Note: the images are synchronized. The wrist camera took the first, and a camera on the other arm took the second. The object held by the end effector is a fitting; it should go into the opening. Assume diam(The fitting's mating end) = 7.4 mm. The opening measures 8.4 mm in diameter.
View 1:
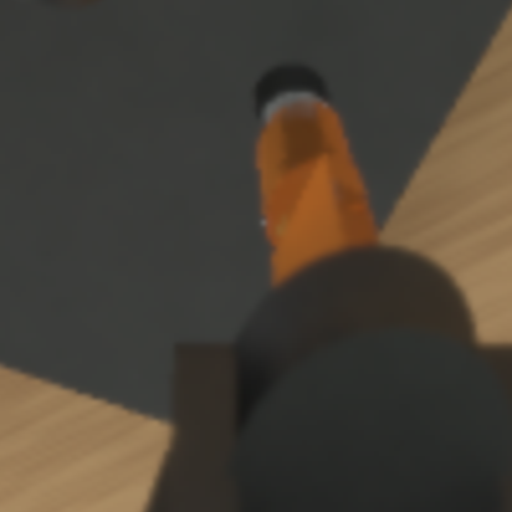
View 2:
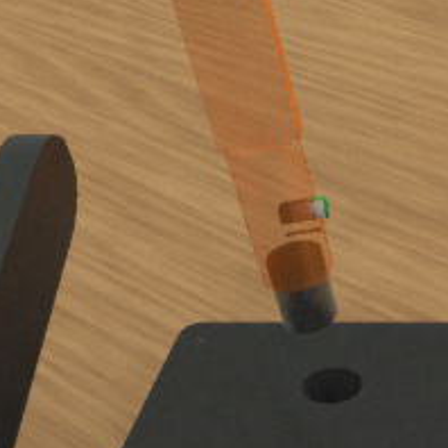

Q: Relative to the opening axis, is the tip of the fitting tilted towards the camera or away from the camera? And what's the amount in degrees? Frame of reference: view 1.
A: 10.0° away
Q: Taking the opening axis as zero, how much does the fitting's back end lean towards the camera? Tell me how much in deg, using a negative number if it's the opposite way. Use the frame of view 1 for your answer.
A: 10.0
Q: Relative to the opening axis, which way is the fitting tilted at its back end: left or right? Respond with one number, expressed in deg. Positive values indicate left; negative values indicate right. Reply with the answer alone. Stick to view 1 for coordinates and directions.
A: -1.4
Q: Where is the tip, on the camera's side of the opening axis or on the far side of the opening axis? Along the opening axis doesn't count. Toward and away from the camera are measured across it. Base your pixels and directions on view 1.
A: Camera's side
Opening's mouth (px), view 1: (290, 99)
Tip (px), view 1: (296, 126)
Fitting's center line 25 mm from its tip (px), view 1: (312, 208)
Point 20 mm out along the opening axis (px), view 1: (300, 188)
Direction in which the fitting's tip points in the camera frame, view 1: [0.00, -0.43, 0.91]
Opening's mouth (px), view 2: (332, 385)
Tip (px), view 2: (311, 317)
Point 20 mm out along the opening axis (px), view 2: (323, 254)
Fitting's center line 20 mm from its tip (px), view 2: (273, 184)
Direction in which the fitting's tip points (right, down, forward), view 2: [0.19, 0.89, 0.41]
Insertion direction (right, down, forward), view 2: [0.03, 0.93, 0.36]
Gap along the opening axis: 11 mm
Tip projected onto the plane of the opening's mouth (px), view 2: (316, 389)
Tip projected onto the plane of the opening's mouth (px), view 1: (291, 80)
